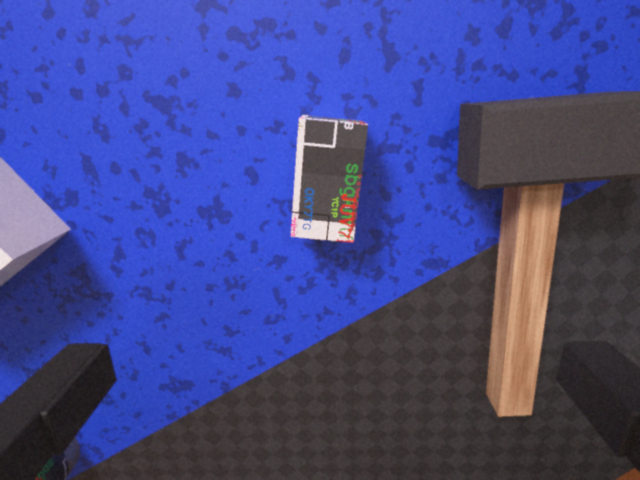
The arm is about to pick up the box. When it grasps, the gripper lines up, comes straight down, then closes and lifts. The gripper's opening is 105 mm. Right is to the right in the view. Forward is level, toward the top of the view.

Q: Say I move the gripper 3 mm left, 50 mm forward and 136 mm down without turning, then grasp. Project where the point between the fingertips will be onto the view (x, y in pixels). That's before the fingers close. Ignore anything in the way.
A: [325, 111]

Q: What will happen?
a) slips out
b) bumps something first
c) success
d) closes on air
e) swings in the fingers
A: a

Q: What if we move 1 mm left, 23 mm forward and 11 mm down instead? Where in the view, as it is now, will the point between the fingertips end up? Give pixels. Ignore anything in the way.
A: [329, 253]

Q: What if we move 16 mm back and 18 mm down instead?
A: [331, 365]

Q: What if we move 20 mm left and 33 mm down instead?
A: [267, 293]
